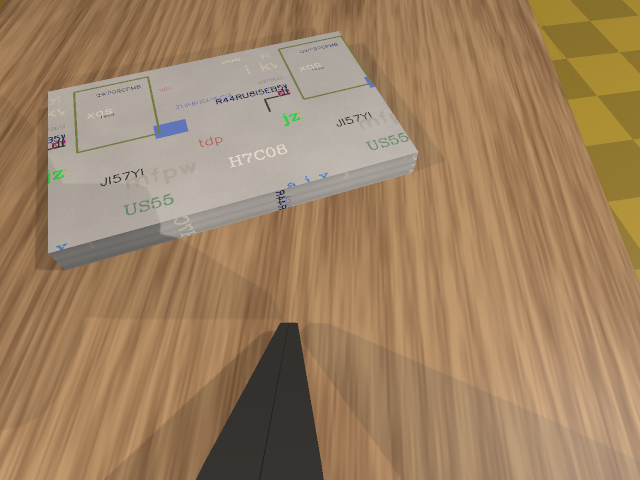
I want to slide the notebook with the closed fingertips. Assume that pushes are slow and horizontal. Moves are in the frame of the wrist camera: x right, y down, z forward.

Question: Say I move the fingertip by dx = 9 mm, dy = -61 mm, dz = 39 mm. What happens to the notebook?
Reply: It slides, and turns counterclockwise by about 10° (seen from above).

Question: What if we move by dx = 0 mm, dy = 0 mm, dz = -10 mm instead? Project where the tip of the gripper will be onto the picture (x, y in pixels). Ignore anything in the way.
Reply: (287, 334)
